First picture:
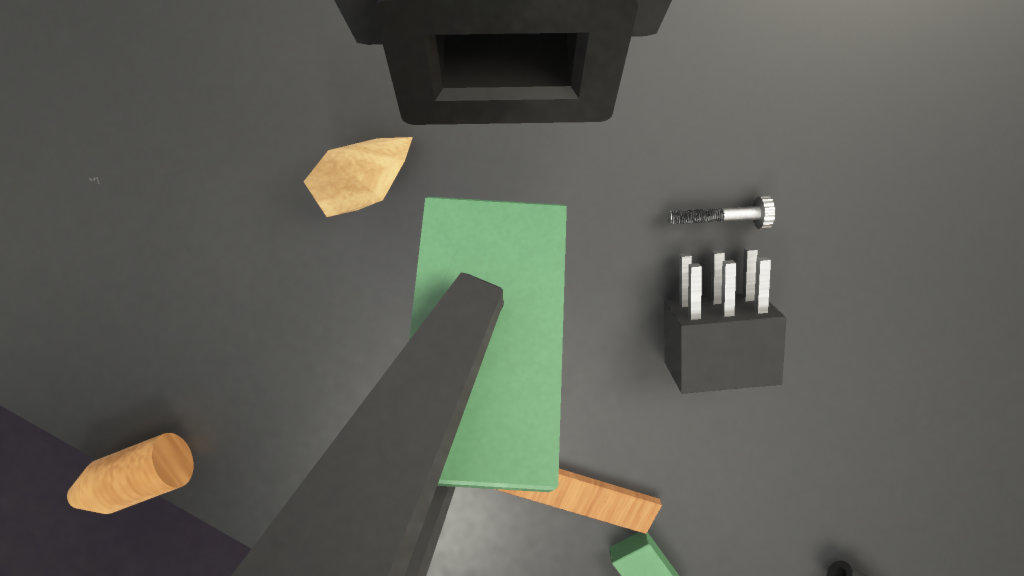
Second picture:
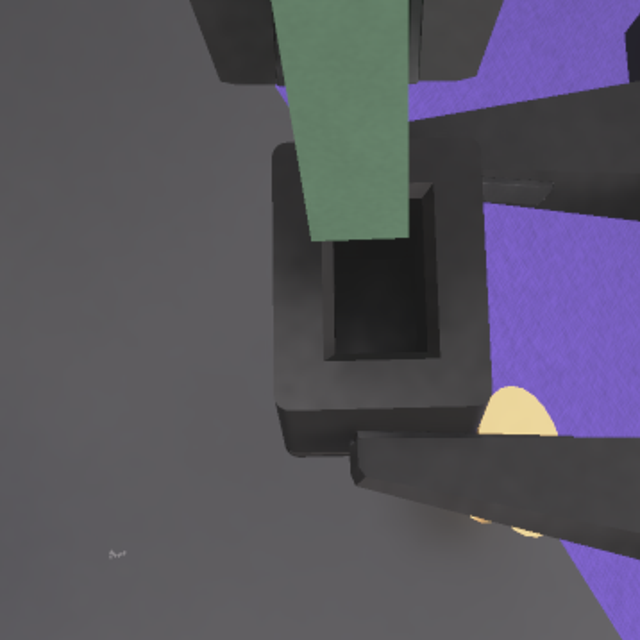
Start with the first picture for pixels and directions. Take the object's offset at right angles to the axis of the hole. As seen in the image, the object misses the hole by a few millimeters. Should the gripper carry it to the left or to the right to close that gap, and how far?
To the right, 2 mm
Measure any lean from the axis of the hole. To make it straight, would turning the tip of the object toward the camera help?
No
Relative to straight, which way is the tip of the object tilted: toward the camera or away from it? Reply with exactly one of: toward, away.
toward
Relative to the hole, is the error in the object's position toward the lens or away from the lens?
Away from the lens
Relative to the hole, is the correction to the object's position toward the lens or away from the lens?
Toward the lens
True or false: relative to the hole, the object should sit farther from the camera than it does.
False
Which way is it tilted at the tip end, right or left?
right
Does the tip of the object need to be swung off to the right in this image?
No.
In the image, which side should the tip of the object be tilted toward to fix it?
Left
